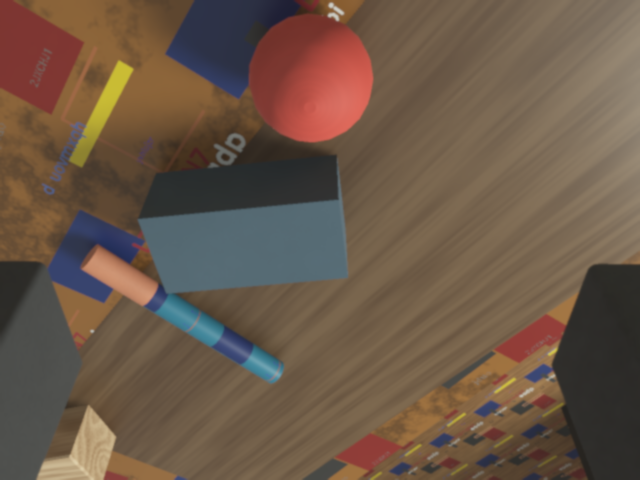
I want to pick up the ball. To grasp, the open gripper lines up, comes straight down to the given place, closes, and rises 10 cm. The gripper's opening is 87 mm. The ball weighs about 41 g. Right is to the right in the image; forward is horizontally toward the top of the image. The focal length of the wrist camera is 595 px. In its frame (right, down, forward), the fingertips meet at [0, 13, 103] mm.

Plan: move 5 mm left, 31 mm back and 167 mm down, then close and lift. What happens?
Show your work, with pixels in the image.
Open fingertips: [204, 82] and [408, 83]
Their height above the table: 20 mm
Way in: clear.
The fingers overlap it by 31 mm from their tips.
Width at the pads: 50 mm
Once gripped, the pads press on it head-on.
Weight: about 41 g
Center of mass: [310, 79], 4 mm horizontally from the middle of where it's gripped
The pads can hold that.
Answer: It's held firmly, and lifts cleanly.

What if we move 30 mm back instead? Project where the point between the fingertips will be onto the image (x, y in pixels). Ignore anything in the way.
[317, 418]
